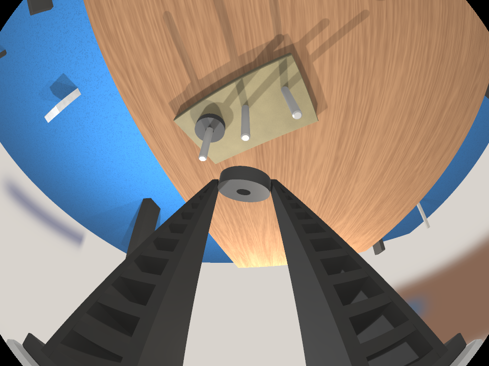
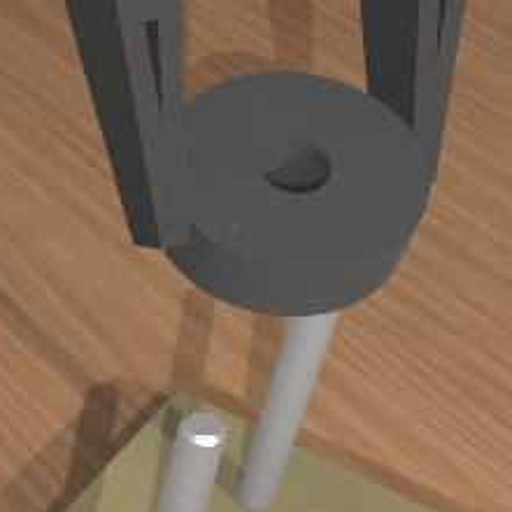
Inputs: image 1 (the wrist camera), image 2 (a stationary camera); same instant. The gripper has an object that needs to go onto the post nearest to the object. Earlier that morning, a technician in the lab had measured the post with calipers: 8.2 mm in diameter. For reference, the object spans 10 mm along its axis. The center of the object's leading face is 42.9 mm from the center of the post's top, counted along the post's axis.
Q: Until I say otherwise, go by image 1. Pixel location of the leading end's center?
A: (245, 179)
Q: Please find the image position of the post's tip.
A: (245, 138)
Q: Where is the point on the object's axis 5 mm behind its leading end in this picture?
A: (244, 186)
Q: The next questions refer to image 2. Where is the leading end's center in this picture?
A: (277, 216)
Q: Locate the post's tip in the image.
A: (204, 424)
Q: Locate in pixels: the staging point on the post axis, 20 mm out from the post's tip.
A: (229, 330)
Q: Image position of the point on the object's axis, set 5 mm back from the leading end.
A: (286, 191)
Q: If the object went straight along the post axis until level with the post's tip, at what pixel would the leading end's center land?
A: (215, 439)
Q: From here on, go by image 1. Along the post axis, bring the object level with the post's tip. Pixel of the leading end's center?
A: (245, 141)
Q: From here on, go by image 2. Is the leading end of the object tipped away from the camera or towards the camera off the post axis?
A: Away
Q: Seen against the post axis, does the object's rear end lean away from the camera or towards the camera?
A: Towards
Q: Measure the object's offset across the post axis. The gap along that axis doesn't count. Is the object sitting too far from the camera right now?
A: No
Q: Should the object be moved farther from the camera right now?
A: Yes
